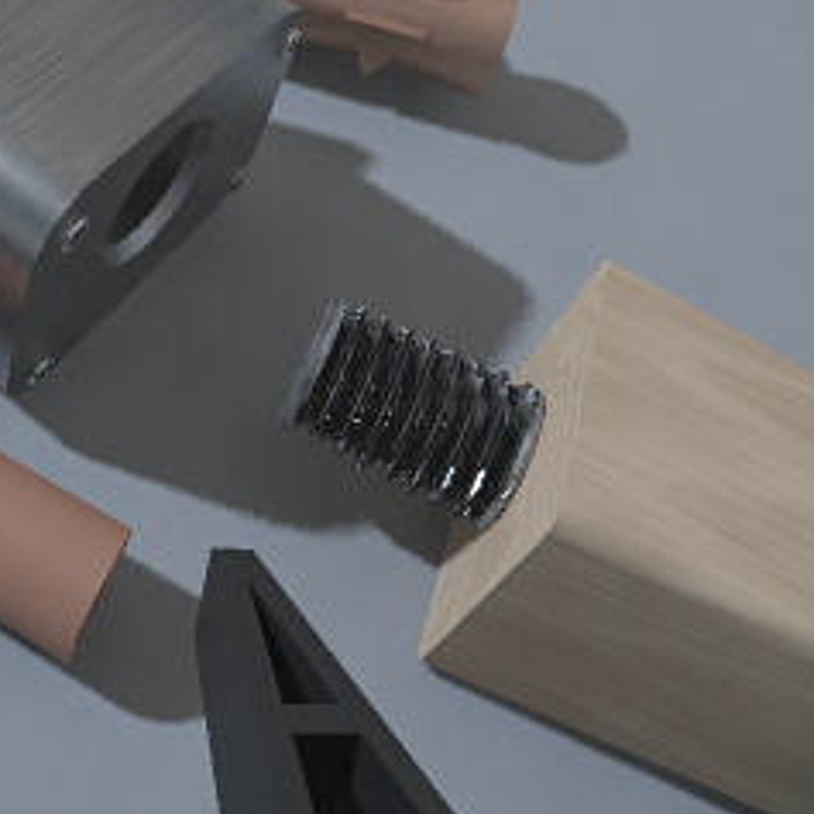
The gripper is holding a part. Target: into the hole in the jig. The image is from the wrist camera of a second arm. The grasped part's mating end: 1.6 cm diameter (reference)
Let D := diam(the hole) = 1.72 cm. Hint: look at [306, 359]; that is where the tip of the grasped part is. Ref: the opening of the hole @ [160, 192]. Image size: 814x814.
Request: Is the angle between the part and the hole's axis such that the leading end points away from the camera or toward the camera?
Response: toward
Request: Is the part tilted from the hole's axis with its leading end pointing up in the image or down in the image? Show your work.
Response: Leading end at [306, 359]
30 mm back along its center line: [589, 497]
If it were straight, that would be at [571, 549]
The difference has a component of 52.6 px up in the image
At about 10.19 px/mm, that's 52.6 / 10.19 = 5.2 mm
Its rear end leans asin(5.2 / 30) = 10° that way, so its leading end points down in the image
Answer: down
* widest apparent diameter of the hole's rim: 151 px
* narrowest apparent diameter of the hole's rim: 40 px
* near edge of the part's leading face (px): [309, 361]
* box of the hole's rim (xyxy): [113, 128, 205, 254]
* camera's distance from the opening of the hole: 13.7 cm
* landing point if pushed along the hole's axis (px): [132, 233]
